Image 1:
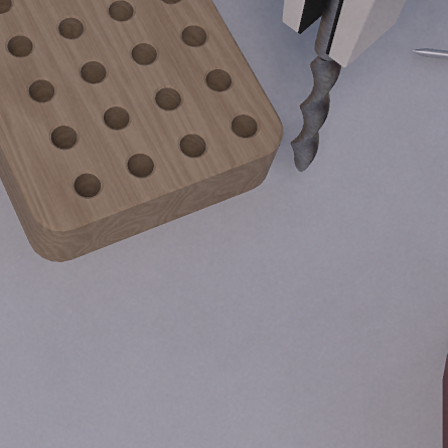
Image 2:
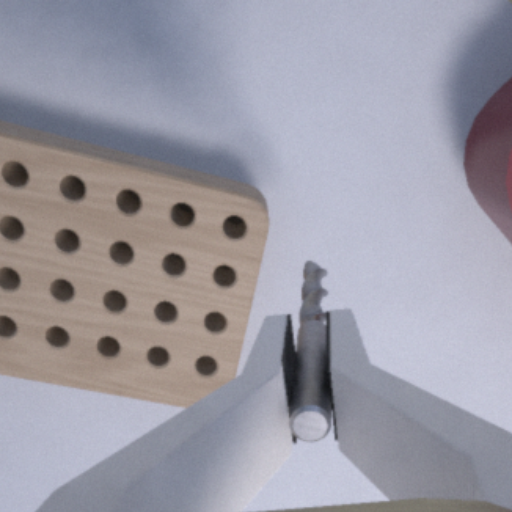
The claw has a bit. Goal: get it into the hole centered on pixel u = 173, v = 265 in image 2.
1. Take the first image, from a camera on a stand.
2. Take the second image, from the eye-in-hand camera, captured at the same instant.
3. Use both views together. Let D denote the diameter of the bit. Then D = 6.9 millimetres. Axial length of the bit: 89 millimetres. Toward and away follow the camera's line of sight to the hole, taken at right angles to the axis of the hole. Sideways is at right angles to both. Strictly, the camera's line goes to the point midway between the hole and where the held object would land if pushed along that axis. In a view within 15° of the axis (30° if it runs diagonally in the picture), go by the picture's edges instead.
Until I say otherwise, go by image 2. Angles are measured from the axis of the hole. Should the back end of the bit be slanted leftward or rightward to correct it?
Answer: It should be slanted rightward.
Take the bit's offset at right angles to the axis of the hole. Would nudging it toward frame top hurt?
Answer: Yes
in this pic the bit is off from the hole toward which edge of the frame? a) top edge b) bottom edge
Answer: a
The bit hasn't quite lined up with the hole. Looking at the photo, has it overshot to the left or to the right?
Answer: It has overshot to the right.
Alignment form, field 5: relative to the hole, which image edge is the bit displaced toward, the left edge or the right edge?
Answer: Right edge
